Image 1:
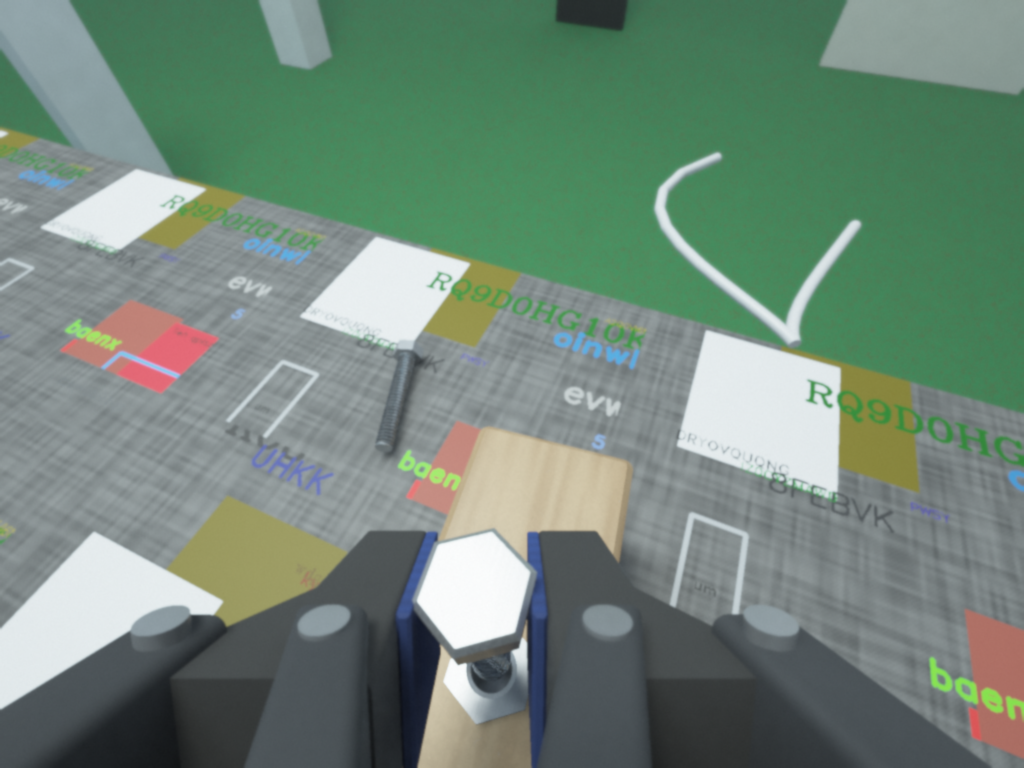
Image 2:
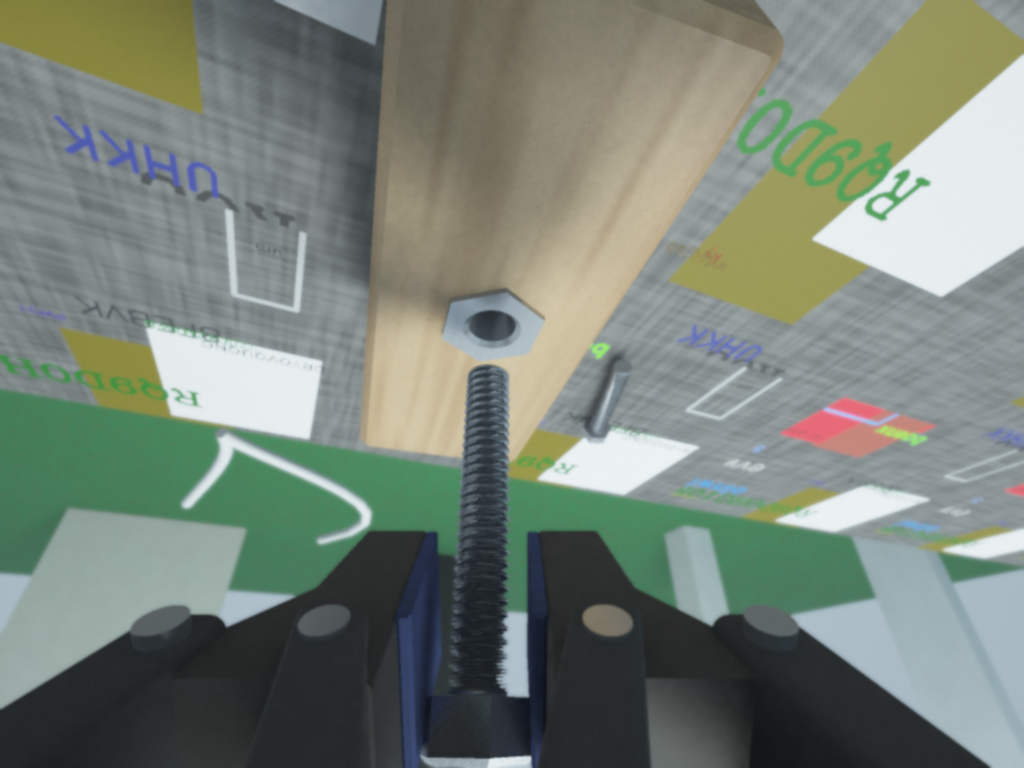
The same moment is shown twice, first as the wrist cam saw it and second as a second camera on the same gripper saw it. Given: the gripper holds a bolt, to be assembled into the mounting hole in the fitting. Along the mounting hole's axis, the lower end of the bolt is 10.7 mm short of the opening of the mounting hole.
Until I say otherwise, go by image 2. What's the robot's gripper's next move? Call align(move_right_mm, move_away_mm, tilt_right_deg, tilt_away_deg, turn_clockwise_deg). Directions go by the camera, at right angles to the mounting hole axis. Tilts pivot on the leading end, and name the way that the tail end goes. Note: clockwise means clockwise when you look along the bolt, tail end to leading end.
align(0.4, -0.5, 0, 0, 0)
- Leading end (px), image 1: x=491, y=659
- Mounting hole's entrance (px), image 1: x=491, y=668
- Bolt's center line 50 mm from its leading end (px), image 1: x=477, y=600
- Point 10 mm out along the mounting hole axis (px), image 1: x=489, y=661
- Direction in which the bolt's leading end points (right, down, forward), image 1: [0.00, 0.60, 0.80]
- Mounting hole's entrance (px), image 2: x=492, y=330
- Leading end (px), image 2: x=488, y=375
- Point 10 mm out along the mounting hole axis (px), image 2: x=490, y=371
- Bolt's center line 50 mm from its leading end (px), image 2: x=477, y=698
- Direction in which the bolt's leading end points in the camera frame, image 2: [0.00, -0.82, 0.57]
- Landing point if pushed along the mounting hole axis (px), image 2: x=489, y=331
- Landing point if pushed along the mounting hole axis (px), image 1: x=493, y=665

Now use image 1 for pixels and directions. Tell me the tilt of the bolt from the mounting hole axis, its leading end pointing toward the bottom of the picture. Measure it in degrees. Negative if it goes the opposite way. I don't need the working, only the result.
0

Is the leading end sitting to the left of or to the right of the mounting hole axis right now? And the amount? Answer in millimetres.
Right, 0.5 mm

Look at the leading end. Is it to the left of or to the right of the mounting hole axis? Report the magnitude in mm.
Right, 0.5 mm
